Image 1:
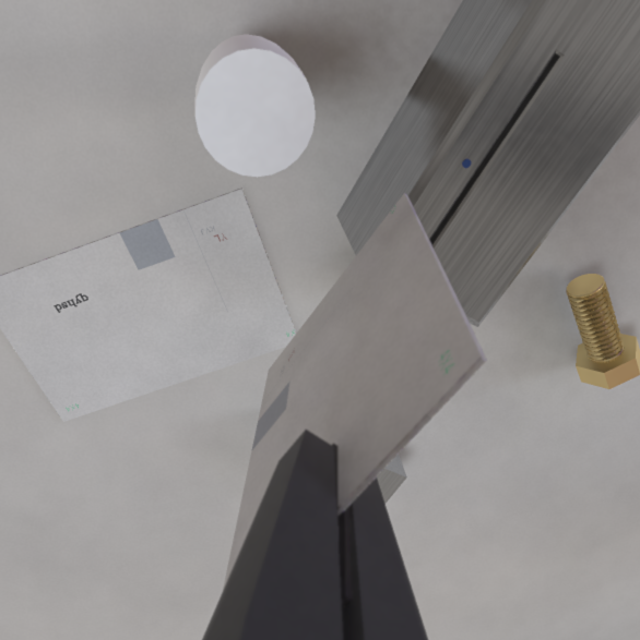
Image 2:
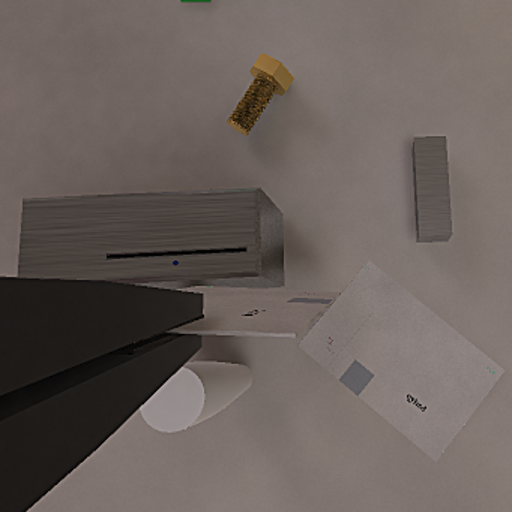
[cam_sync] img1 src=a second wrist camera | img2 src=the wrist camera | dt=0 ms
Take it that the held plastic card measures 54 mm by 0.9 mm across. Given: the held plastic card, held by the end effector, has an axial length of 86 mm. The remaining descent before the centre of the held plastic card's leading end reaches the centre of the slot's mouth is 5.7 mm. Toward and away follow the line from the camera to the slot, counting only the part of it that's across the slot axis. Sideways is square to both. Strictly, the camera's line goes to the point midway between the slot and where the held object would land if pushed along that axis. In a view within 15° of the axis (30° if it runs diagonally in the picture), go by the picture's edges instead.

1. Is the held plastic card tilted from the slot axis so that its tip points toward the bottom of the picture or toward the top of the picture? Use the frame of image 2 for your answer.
Up
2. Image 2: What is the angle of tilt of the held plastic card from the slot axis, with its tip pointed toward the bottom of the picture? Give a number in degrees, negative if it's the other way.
-10
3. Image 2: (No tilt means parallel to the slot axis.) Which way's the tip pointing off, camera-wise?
Away from the camera.
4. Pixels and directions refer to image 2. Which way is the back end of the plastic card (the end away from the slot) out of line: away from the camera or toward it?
Toward it
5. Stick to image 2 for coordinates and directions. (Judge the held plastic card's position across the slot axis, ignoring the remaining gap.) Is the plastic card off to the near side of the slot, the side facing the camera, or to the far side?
near
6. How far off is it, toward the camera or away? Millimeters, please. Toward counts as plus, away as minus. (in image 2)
+42.2 mm
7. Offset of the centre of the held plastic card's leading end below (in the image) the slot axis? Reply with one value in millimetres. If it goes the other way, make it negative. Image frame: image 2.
+0.5
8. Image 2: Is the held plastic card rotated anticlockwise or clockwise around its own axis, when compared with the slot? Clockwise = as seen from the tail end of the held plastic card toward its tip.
Clockwise
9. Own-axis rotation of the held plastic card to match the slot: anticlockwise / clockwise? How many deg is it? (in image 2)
Anticlockwise, 6 deg
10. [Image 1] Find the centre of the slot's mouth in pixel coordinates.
(480, 171)
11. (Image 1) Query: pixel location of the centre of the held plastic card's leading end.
(333, 288)
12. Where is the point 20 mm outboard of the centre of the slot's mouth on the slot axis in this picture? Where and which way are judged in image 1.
(513, 198)
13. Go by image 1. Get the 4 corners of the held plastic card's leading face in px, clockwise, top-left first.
(400, 198), (403, 200), (274, 367), (271, 365)
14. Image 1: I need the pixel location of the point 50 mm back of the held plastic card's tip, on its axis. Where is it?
(332, 384)
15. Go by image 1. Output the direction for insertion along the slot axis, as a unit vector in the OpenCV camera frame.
[-0.11, -0.55, 0.83]
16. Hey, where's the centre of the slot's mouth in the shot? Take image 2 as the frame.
(175, 252)
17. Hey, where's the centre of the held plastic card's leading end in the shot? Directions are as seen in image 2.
(270, 289)
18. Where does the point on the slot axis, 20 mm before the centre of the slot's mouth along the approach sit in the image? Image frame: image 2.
(149, 242)
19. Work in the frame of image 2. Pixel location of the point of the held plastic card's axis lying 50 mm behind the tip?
(222, 306)
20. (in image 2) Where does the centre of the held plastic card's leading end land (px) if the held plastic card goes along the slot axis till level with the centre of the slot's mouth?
(274, 291)
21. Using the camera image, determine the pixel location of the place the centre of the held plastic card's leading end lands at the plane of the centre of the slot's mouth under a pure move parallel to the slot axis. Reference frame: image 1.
(329, 278)
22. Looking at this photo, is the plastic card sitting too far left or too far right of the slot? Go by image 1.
It's sitting too far left.
